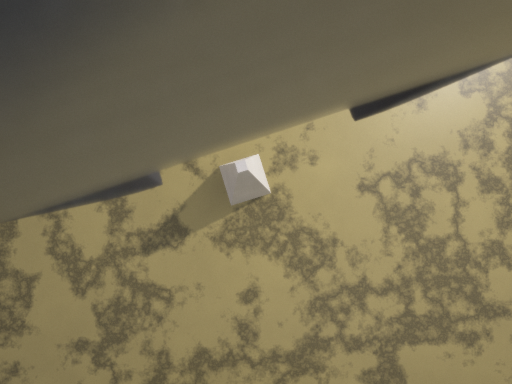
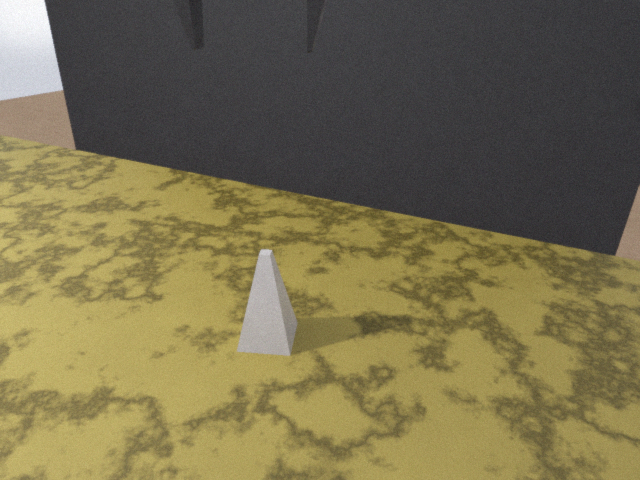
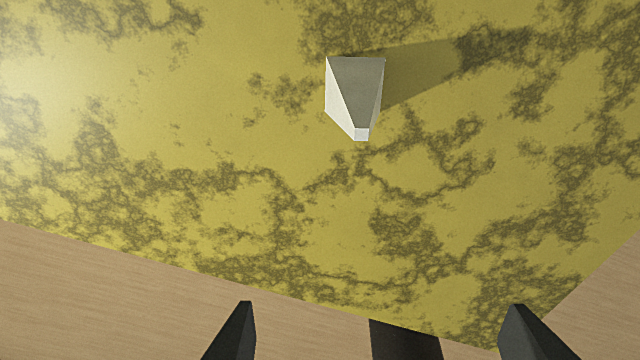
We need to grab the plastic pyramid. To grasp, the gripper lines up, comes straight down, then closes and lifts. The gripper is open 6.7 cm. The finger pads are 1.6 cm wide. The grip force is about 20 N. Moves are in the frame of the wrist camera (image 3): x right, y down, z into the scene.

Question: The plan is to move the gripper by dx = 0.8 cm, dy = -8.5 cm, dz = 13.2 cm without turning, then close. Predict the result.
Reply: It's held firmly, and lifts cleanly.
